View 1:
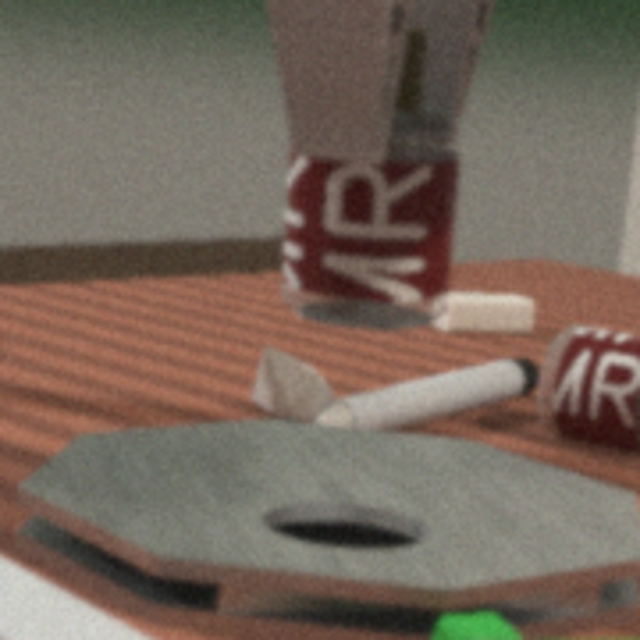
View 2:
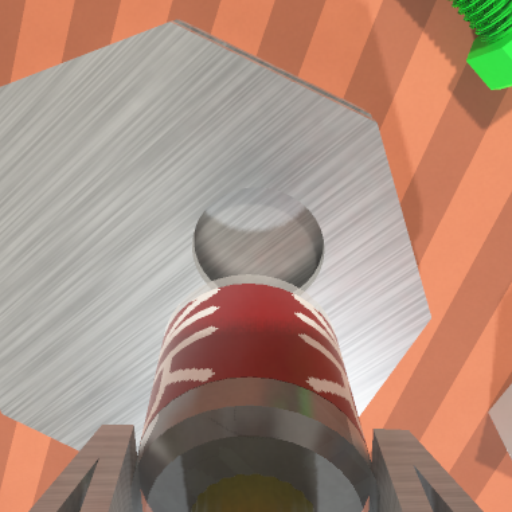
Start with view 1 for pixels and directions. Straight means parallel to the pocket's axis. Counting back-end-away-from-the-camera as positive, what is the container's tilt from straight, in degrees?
-3.2 degrees
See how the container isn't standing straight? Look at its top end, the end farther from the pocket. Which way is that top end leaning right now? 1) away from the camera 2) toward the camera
2
